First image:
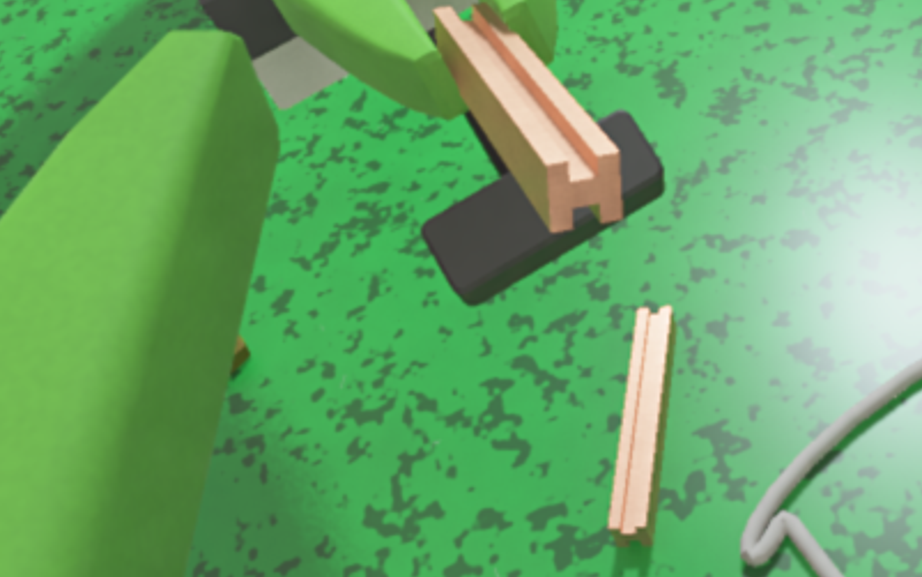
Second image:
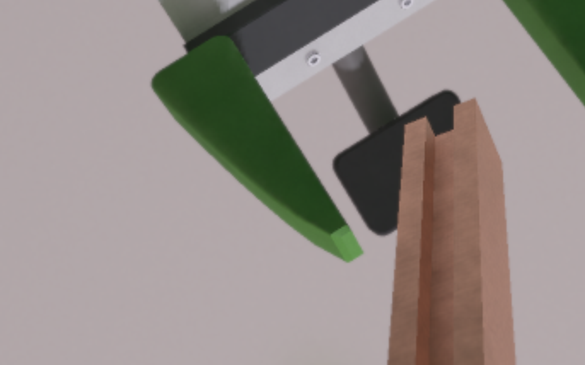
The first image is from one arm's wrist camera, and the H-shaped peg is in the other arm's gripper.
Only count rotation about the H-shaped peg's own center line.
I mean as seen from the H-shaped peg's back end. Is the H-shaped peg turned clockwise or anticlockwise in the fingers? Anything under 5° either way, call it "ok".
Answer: Anticlockwise
